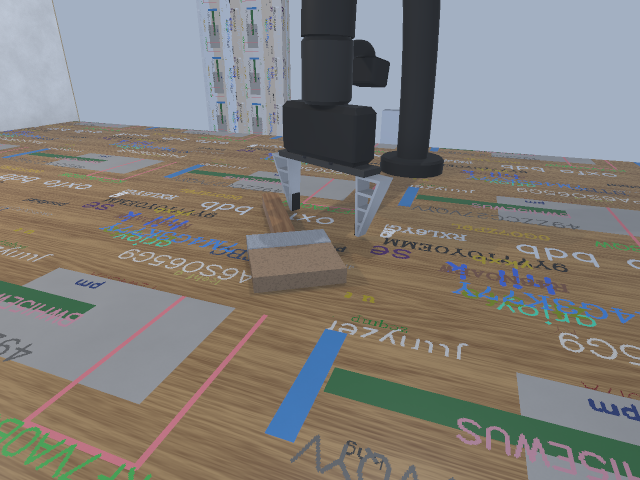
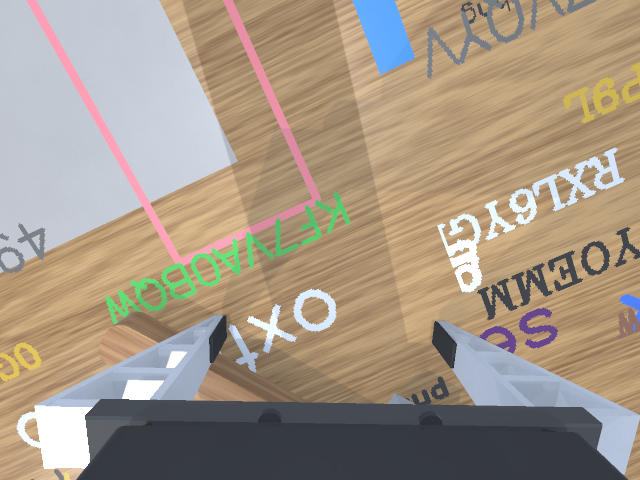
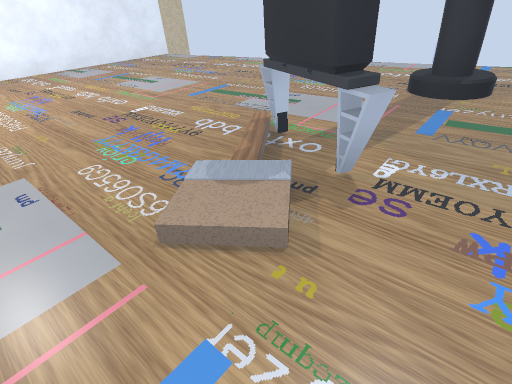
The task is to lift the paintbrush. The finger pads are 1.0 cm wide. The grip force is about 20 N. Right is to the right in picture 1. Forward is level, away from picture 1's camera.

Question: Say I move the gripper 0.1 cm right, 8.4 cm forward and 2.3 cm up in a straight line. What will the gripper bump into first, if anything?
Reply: Nothing
